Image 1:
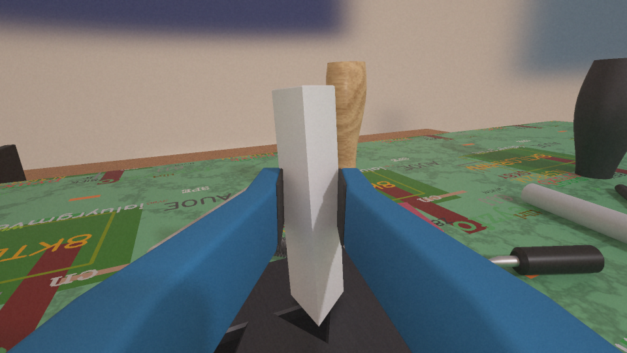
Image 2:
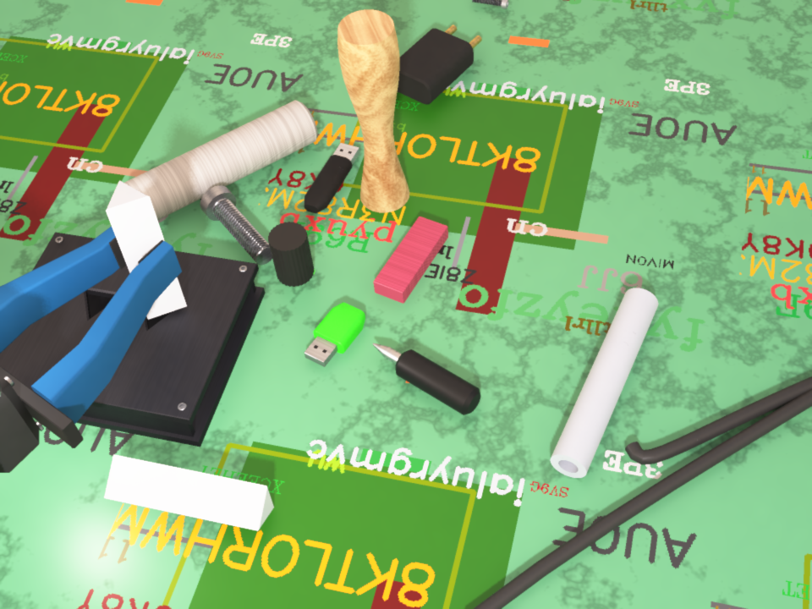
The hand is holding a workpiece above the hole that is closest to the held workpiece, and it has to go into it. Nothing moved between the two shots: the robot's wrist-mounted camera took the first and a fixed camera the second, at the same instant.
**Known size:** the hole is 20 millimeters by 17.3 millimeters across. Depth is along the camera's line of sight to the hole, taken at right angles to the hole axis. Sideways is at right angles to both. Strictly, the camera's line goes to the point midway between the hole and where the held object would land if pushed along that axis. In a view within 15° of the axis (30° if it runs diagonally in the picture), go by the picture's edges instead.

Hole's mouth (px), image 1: x=310, y=315
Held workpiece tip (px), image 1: x=317, y=303
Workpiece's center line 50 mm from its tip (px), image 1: x=308, y=166
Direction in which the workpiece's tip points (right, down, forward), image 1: [0.06, 0.96, 0.26]
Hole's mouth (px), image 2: x=156, y=310
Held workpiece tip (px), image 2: x=164, y=305
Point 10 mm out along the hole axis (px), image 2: x=151, y=297
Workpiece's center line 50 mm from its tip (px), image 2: x=138, y=233
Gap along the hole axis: 1.7 mm
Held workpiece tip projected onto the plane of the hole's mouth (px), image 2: x=165, y=307
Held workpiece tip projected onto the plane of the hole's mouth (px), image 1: x=317, y=307

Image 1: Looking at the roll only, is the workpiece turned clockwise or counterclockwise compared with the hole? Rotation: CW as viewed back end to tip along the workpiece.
Clockwise

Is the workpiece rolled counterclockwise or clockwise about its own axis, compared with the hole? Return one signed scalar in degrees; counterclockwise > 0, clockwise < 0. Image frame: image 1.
-23

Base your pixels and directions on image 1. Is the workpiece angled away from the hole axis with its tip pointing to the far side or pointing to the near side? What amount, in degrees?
Near side, 2 deg

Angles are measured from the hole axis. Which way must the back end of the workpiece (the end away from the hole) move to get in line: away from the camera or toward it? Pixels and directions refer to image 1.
Toward it

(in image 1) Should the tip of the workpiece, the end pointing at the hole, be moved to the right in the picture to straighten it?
No

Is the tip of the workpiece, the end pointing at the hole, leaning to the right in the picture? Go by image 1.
Yes

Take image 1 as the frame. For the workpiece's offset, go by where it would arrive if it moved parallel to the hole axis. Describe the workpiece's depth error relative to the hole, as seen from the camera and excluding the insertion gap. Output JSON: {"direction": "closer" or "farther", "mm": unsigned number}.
{"direction": "farther", "mm": 3.7}

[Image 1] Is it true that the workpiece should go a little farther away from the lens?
No

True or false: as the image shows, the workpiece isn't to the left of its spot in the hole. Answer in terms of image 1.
True

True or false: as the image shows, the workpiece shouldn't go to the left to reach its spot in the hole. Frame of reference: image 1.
False
